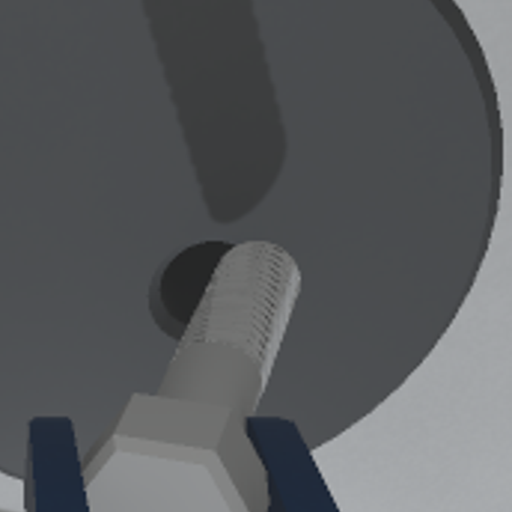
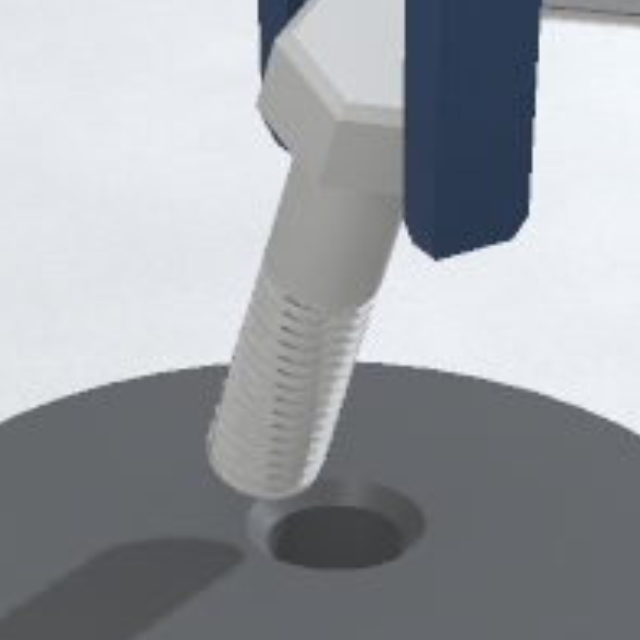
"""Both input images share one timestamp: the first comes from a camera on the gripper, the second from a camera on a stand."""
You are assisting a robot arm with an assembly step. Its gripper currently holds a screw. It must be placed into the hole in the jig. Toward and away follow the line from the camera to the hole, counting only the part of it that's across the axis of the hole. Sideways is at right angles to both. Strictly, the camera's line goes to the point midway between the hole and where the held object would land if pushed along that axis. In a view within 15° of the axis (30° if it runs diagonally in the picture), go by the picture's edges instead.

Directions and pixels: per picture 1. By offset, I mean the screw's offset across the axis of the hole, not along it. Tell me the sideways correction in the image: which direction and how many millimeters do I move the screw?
Left, 4.5 mm

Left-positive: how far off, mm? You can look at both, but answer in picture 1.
-4.5 mm

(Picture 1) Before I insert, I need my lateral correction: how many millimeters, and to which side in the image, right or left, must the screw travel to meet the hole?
4.5 mm, left

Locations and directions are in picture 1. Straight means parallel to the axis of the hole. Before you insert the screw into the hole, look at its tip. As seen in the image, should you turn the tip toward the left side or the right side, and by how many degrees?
The left side, 20 degrees

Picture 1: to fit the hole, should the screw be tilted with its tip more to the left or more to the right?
left

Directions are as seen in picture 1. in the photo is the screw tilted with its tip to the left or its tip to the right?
right

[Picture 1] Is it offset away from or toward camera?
Toward

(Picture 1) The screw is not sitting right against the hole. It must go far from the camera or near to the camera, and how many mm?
Far from the camera, by 2.1 mm.

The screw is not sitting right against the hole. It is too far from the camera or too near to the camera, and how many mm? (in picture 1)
Too near to the camera, by 2.1 mm.
